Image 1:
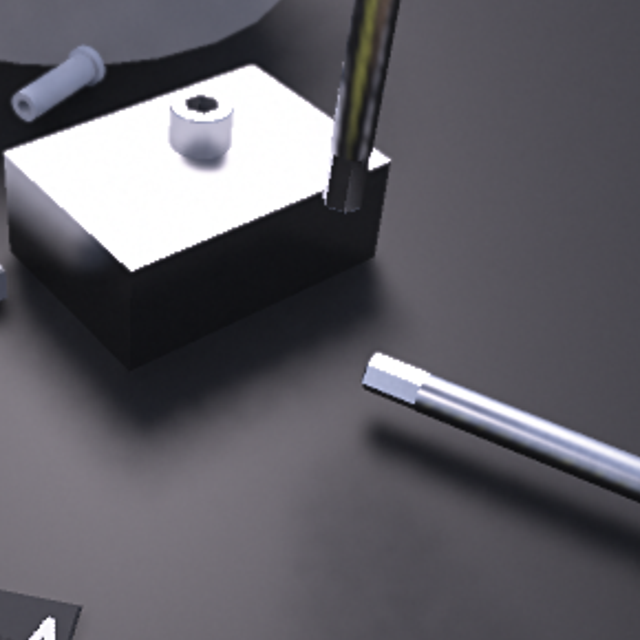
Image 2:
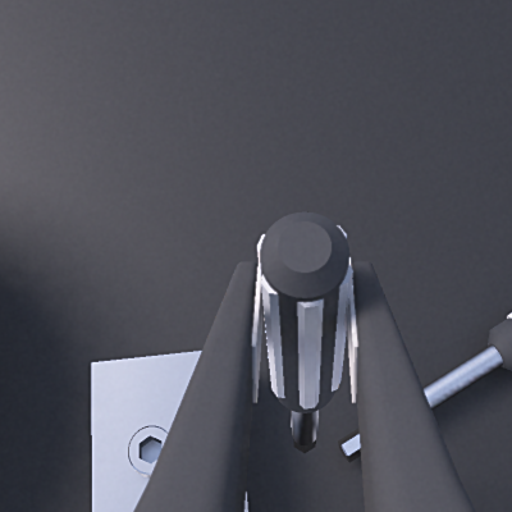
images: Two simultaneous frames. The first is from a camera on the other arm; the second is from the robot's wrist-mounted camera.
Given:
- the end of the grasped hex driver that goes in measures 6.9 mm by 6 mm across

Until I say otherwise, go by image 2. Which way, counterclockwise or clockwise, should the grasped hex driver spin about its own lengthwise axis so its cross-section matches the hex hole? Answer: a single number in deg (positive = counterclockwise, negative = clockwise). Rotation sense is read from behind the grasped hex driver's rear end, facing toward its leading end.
7

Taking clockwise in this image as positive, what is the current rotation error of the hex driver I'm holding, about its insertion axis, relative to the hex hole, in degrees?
+7°

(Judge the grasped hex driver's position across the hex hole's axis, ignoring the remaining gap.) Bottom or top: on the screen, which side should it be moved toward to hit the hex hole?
bottom

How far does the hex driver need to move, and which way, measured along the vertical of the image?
2.1 mm toward the bottom

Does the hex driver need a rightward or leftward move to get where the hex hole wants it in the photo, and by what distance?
Leftward, 41.9 mm

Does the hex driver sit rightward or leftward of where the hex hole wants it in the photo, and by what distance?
Rightward, 41.9 mm

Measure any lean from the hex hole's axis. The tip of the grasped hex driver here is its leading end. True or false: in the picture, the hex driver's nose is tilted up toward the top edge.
False

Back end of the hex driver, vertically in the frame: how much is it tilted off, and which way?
5°, up

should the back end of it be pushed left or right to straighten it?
right

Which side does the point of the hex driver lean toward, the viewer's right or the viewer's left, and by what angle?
The viewer's right, 3°

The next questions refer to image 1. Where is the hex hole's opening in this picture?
(202, 104)

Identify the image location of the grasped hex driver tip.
(341, 203)

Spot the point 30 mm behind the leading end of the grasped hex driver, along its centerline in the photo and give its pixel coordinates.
(371, 35)

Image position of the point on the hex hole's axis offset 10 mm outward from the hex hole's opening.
(204, 57)

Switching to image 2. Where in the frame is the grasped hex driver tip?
(304, 440)

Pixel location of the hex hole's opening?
(150, 449)

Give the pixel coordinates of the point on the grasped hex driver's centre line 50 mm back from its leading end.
(304, 390)

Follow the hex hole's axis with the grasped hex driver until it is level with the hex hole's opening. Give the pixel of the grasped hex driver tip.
(304, 442)

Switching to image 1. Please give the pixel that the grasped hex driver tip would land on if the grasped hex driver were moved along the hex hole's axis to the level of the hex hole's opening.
(339, 220)

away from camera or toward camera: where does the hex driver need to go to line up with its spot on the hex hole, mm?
away from camera, 32.9 mm

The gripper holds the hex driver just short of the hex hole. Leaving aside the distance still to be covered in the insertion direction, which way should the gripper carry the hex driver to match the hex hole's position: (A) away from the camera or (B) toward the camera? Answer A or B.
A
